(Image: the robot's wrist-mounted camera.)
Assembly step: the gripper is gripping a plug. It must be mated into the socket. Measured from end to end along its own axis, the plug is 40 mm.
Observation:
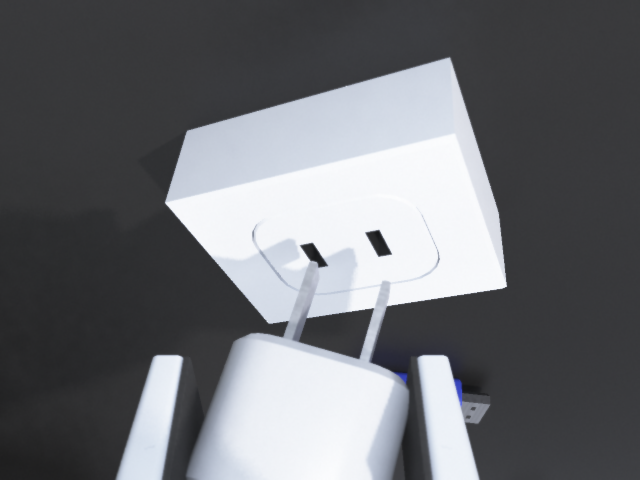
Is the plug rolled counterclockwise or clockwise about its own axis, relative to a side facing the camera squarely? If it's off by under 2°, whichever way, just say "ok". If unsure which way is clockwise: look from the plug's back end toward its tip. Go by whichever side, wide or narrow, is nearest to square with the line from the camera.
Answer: counterclockwise
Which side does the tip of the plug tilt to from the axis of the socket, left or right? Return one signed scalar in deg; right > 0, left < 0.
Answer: +12
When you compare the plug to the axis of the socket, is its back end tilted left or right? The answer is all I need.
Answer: left
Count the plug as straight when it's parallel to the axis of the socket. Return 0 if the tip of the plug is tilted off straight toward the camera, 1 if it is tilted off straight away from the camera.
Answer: 0
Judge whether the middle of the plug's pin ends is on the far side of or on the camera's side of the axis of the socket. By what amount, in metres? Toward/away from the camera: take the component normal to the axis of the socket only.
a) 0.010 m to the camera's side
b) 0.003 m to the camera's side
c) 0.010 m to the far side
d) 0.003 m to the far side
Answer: b
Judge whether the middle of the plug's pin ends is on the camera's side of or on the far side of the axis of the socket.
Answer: camera's side
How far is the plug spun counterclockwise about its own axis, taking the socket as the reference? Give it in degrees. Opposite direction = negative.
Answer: -22
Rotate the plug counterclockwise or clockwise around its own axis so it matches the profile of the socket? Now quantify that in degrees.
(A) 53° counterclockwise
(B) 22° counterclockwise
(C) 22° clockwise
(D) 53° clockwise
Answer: B
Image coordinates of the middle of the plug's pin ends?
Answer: (350, 277)
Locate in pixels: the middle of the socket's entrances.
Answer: (345, 249)
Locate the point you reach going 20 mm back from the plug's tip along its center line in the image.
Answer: (315, 388)
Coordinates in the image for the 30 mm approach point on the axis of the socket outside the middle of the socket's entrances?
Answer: (334, 402)
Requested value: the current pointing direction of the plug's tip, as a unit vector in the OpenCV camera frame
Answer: [0.29, -0.86, 0.41]
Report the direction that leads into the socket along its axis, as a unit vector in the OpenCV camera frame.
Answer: [0.08, -0.78, 0.62]
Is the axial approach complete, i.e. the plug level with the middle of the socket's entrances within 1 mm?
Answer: no
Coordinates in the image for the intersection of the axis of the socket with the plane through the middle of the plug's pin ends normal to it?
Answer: (343, 287)
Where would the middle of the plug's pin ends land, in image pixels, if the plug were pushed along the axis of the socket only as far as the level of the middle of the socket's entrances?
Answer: (353, 239)
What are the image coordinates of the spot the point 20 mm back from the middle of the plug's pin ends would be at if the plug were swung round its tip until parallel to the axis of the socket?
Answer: (343, 384)
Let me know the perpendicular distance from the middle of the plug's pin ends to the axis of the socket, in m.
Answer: 0.003
